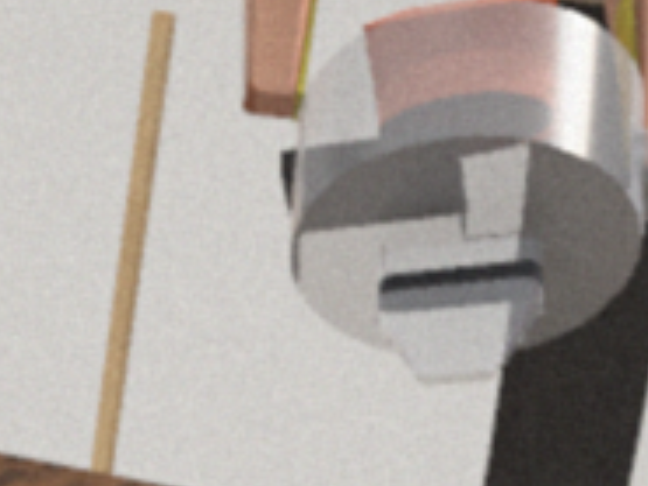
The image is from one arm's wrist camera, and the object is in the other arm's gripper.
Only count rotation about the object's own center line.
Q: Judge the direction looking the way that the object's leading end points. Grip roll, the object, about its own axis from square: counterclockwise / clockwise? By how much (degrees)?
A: Clockwise, 19°
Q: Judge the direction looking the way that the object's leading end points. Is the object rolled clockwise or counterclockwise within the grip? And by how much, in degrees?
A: Clockwise, 19°
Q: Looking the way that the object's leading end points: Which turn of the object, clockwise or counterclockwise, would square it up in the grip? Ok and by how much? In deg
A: Counterclockwise, 19°
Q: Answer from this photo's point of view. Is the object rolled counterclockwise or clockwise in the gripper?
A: Counterclockwise
